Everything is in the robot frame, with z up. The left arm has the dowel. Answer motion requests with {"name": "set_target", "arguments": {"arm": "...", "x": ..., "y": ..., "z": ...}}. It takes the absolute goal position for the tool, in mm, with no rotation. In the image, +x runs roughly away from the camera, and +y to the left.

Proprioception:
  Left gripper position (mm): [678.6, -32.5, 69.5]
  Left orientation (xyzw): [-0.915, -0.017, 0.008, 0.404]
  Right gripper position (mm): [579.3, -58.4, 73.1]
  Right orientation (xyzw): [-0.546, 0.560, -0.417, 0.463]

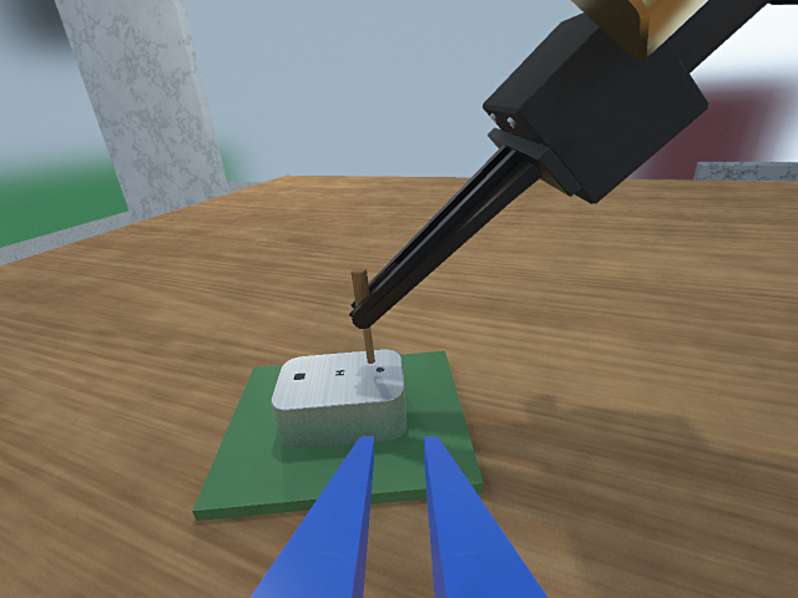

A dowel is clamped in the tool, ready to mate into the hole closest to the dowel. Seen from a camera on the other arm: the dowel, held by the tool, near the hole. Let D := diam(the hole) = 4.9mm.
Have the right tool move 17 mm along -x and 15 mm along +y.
{"name": "set_target", "arguments": {"arm": "right", "x": 562.3, "y": -43.4, "z": 73.1}}
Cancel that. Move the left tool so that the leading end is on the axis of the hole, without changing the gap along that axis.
{"name": "set_target", "arguments": {"arm": "left", "x": 677.3, "y": -37.4, "z": 69.5}}
